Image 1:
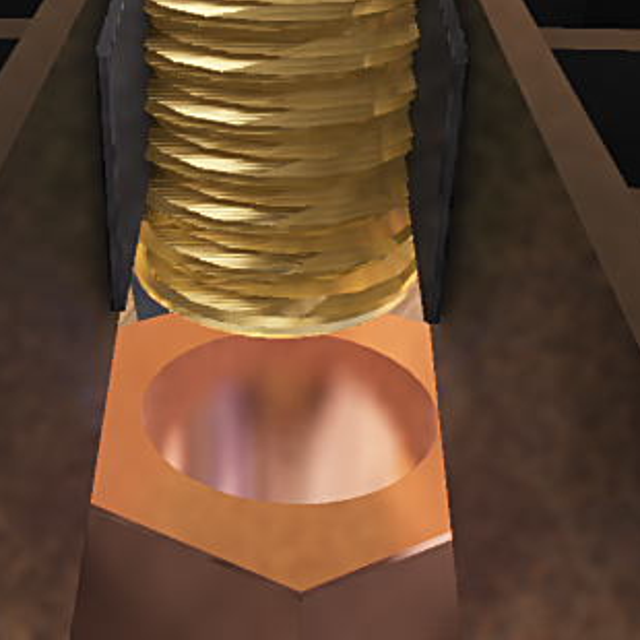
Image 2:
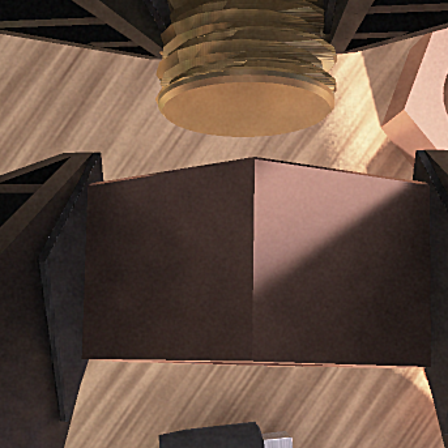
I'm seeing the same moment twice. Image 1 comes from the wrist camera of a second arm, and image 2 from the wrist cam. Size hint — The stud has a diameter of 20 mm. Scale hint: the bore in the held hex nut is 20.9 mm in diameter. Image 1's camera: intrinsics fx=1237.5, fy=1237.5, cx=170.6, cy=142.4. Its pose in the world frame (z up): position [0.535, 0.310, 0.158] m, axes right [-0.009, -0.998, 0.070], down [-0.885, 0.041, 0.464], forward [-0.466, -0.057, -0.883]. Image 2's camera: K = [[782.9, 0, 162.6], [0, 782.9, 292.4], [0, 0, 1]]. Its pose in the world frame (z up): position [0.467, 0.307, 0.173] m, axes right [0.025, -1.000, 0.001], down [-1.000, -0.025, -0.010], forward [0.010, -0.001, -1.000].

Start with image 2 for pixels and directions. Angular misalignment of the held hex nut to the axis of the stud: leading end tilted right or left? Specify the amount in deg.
0°
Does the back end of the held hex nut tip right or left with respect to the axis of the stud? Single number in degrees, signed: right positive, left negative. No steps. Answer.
0
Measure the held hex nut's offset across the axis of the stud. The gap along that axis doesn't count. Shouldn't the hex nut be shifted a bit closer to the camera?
No
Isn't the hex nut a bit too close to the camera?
Yes
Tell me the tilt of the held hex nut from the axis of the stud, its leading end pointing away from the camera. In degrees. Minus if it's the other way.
0
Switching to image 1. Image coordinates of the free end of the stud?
(274, 267)
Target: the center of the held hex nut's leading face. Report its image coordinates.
(288, 407)
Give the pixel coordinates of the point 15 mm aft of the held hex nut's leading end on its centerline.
(284, 574)
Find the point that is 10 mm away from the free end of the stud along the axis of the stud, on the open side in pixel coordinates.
(272, 390)
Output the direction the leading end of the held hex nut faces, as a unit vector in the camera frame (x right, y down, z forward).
[-0.02, -0.92, -0.39]
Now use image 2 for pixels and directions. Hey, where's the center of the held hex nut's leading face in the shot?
(254, 203)
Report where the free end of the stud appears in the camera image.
(245, 112)
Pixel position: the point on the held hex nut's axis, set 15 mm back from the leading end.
(252, 344)
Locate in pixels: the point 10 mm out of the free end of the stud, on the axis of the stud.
(244, 202)
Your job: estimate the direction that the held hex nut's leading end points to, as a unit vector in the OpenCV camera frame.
[0.02, -0.99, 0.10]
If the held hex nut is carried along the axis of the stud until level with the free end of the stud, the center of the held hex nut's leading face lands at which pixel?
(255, 107)
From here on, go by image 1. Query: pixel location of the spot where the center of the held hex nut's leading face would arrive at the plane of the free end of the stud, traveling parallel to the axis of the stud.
(291, 278)
